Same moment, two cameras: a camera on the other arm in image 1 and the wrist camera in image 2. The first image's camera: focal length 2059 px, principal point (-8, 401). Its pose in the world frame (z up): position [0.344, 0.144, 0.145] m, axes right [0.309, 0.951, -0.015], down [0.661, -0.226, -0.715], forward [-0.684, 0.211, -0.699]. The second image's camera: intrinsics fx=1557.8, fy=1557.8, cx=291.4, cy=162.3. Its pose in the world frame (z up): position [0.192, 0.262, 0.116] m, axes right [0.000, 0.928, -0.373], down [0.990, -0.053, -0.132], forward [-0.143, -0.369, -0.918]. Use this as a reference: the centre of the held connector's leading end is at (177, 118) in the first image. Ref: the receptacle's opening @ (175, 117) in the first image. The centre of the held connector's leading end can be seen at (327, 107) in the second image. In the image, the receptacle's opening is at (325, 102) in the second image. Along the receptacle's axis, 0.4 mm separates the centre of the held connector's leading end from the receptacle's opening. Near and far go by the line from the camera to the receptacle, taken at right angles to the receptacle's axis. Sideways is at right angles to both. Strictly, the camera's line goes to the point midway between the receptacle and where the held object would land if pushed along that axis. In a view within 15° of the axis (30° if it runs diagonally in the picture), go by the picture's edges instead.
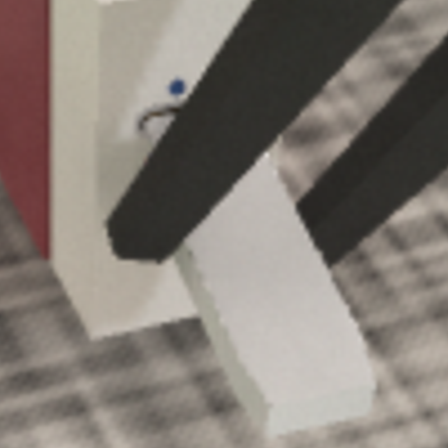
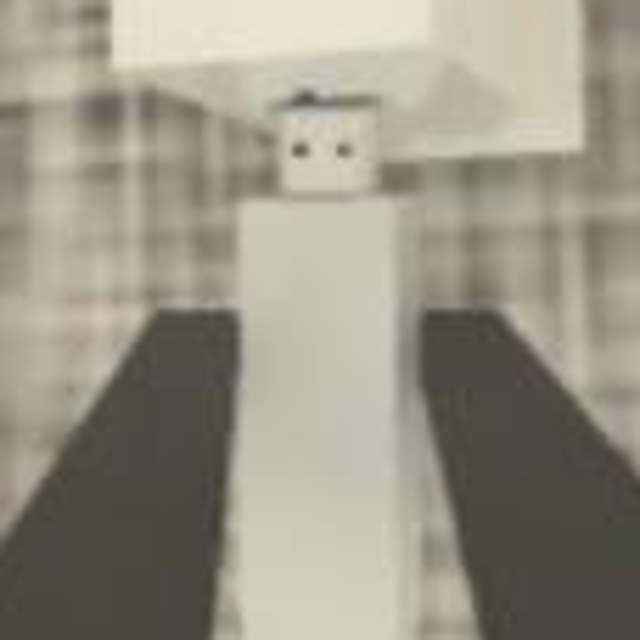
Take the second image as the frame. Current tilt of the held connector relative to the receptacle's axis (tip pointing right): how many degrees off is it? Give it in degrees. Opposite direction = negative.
0
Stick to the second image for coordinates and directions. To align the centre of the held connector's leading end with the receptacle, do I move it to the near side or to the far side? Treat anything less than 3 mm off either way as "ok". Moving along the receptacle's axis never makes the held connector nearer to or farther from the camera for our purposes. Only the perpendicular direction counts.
ok
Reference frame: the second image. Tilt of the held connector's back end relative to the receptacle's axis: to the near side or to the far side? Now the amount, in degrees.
7° to the far side
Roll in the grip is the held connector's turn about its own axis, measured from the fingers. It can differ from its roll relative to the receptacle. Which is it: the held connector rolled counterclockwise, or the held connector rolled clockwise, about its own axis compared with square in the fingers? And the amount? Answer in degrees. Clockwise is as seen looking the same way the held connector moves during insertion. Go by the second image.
23° counterclockwise
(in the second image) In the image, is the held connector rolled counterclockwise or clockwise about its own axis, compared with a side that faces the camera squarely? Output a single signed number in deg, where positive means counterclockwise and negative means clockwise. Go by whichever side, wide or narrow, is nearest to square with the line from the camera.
22
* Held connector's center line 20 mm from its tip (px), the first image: (238, 242)
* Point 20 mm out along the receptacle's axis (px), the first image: (244, 223)
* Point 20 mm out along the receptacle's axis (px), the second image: (326, 363)
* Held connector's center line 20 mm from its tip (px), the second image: (328, 367)
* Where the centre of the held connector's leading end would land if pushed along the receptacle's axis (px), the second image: (327, 102)
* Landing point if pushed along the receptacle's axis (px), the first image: (176, 116)
